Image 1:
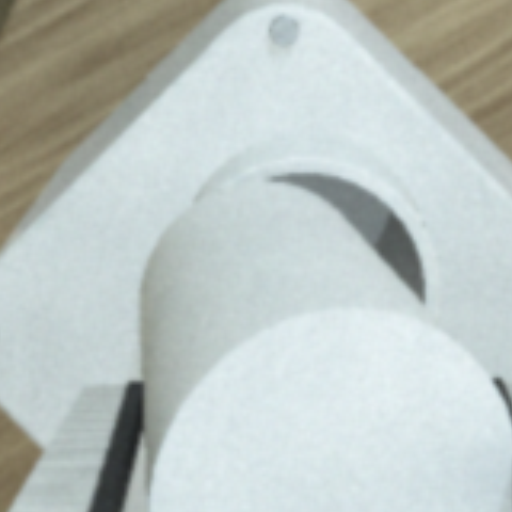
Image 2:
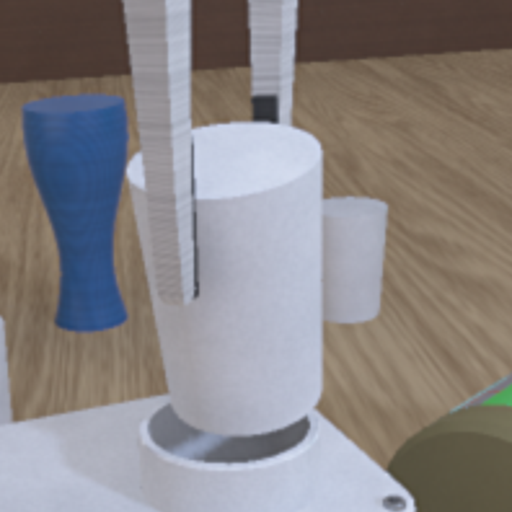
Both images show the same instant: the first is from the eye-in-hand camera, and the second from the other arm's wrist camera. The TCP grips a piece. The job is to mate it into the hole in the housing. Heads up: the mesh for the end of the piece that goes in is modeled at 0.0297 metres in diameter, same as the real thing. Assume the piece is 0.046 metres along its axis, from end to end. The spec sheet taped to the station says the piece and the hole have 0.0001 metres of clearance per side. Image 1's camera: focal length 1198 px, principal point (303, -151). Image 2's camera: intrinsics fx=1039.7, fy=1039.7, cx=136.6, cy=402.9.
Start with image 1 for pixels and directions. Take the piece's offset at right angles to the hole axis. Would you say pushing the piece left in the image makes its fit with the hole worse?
Yes

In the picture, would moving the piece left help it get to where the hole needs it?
No

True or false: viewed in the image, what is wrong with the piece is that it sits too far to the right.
False

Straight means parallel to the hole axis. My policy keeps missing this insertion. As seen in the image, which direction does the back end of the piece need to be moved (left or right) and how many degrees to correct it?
Left, 10 degrees

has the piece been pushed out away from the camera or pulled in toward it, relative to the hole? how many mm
pulled in toward the camera, 1.0 mm

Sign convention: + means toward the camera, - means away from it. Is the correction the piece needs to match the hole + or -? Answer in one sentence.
The correction is -.

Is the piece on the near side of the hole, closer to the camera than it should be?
Yes
